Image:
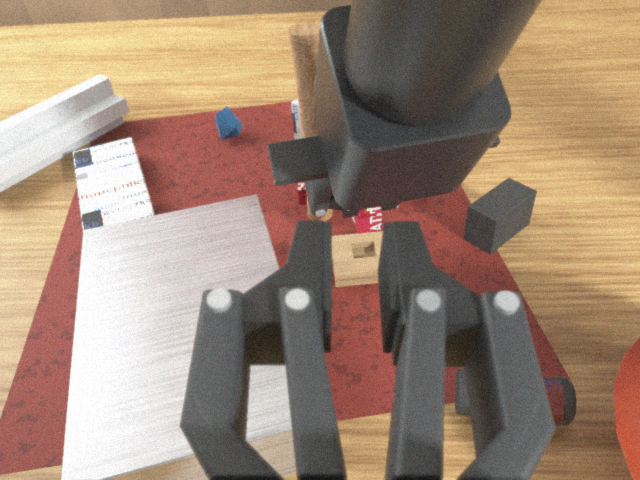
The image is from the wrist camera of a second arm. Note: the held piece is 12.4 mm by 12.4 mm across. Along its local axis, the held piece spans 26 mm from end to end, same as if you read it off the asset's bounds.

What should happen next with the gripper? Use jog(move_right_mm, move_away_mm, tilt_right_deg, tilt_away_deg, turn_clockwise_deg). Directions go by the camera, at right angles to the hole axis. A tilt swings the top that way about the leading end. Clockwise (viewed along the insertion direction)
jog(-1.7, 2.6, 0, 2, 9)
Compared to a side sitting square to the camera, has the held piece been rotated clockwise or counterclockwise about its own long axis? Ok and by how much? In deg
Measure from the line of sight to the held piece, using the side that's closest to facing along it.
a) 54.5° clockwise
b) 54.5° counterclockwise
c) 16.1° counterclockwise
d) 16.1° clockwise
c
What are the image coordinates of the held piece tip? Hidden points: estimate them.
[366, 224]
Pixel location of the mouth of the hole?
[363, 249]
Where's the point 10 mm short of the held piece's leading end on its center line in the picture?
[366, 210]
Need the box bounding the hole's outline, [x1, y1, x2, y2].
[351, 240, 377, 258]
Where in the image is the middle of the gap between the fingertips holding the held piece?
[365, 197]
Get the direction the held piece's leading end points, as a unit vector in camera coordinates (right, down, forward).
[0.06, 0.72, 0.69]
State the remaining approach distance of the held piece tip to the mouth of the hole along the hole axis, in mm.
20.8 mm
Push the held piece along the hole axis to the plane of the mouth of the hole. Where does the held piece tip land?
[366, 252]
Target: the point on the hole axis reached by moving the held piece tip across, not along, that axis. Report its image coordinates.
[363, 221]
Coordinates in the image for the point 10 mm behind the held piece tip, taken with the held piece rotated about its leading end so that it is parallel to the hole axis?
[366, 209]
